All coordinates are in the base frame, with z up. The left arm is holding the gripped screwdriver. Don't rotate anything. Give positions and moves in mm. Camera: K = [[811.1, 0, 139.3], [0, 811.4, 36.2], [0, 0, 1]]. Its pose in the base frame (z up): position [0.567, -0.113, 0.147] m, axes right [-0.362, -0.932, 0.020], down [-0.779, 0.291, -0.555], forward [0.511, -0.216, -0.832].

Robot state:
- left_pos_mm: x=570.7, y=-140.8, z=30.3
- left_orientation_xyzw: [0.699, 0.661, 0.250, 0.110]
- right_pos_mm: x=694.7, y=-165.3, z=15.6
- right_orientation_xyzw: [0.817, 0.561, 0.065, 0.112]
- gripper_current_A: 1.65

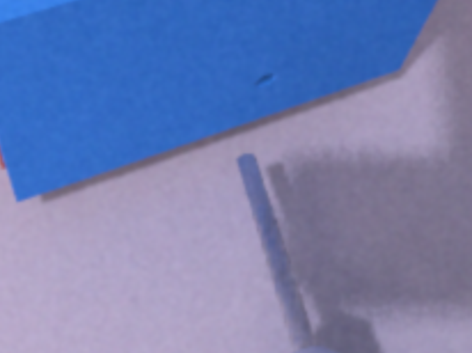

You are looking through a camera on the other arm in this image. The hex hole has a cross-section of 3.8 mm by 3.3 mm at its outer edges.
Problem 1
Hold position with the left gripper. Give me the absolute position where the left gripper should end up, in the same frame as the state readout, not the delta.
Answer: x=570.7, y=-140.8, z=30.3
